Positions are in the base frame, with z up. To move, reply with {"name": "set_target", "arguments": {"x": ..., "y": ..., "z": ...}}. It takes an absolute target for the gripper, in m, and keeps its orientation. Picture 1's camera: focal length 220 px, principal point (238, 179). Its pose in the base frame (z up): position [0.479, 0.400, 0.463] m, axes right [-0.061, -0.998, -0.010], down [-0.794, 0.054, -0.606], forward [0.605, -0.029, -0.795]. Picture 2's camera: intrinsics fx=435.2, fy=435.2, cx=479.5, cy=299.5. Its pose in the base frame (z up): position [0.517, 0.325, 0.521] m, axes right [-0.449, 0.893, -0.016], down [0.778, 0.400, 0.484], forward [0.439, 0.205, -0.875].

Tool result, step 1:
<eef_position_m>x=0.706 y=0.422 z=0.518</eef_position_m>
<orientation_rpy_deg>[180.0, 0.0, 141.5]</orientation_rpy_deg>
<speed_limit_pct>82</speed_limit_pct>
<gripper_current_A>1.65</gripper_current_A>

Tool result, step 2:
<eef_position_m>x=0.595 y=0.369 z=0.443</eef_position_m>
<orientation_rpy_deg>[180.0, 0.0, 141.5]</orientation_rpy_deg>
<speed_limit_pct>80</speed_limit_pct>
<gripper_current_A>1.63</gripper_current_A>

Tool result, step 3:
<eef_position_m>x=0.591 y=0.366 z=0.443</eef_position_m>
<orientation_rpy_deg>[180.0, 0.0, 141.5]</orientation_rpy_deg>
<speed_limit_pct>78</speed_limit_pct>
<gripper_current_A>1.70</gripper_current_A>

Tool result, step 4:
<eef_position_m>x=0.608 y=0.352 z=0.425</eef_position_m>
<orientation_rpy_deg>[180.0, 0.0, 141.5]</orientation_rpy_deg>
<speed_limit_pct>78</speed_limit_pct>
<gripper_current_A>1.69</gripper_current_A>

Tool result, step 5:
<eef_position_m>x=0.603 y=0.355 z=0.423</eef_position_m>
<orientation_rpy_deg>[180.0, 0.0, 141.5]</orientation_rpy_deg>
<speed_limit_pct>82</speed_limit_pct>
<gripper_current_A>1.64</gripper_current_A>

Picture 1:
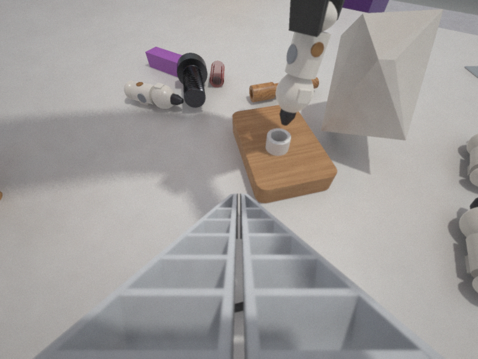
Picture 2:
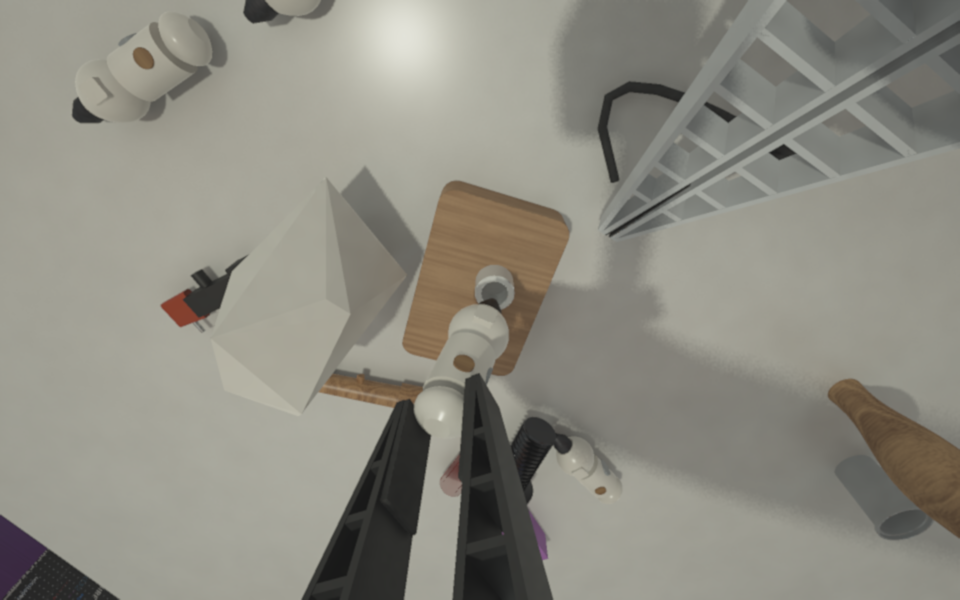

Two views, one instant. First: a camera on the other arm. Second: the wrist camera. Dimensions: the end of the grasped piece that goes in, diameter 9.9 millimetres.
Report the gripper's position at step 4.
x=0.608 y=0.352 z=0.425
